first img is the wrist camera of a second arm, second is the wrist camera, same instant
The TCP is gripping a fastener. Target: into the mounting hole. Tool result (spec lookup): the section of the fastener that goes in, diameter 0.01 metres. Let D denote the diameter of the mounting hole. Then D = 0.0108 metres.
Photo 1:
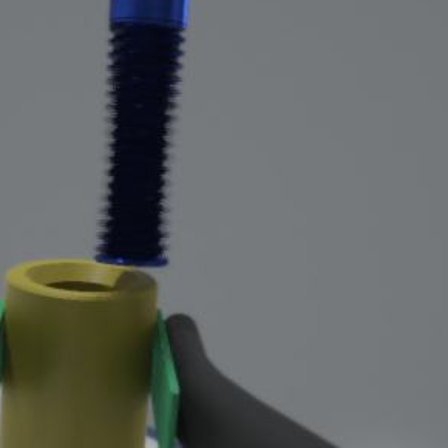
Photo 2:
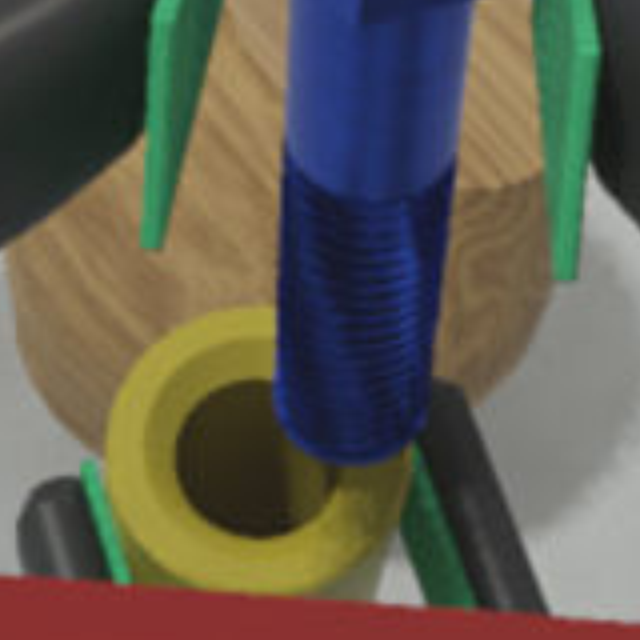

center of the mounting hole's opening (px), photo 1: (82, 276)
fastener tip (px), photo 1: (131, 263)
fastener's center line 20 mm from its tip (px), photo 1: (142, 103)
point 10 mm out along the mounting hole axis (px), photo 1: (87, 198)
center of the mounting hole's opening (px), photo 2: (260, 446)
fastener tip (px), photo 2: (350, 400)
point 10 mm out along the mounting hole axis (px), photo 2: (270, 384)
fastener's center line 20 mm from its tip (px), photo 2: (364, 223)
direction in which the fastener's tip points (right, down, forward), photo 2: [-0.05, 0.65, 0.76]
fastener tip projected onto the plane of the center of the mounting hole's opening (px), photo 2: (347, 413)
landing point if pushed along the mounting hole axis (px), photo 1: (129, 279)

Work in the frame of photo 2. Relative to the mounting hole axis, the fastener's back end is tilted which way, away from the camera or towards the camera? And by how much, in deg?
7° away

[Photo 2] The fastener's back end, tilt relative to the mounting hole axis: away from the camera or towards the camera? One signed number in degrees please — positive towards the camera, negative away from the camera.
-7

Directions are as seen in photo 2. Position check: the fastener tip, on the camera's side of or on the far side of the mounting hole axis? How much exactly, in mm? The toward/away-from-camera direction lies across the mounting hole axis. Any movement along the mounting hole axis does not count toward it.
3 mm to the far side

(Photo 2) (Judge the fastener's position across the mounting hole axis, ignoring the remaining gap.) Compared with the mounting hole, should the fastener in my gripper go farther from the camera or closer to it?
It should go closer to the camera.

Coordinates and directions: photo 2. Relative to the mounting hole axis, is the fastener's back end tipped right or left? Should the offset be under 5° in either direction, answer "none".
none

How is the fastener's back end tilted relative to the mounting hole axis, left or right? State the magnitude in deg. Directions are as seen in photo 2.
4° left
